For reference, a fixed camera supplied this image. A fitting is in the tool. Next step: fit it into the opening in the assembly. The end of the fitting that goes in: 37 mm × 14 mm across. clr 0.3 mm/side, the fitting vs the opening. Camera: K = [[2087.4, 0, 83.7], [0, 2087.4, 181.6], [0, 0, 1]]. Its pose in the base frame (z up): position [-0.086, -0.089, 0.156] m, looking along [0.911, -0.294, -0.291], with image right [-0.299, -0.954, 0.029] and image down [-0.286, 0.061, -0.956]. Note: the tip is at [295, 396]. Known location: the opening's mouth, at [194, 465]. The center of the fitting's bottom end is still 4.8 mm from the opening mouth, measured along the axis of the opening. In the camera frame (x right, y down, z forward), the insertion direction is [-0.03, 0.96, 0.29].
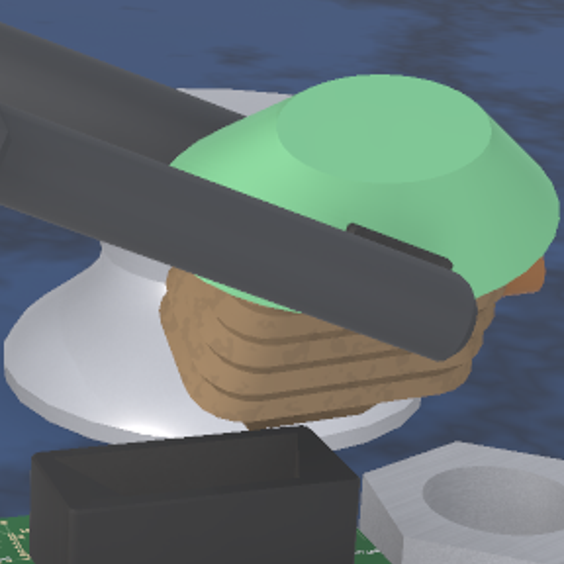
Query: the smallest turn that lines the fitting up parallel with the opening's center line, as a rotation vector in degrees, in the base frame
[3, 30, 0]
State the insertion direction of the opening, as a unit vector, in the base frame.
[0.00, 0.00, -1.00]
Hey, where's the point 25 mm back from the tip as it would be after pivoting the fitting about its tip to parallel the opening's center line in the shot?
[305, 237]
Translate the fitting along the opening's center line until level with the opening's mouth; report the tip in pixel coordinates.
[293, 425]
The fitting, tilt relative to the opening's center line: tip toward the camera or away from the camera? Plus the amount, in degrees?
29° away
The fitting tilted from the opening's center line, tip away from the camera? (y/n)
Yes
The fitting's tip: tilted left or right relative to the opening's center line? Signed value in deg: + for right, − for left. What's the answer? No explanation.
-9
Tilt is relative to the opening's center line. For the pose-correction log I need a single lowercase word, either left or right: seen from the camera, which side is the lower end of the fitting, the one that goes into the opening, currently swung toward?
left
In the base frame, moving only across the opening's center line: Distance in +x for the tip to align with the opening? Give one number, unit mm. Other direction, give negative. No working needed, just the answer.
-9.8
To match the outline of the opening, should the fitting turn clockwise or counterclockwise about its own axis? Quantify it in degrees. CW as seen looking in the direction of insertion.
0°
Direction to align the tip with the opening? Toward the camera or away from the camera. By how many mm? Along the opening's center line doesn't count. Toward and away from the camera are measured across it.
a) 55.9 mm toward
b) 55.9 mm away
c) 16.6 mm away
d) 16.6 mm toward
d
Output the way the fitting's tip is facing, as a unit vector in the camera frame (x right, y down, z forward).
[-0.13, 0.68, 0.72]
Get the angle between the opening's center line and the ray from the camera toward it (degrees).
65
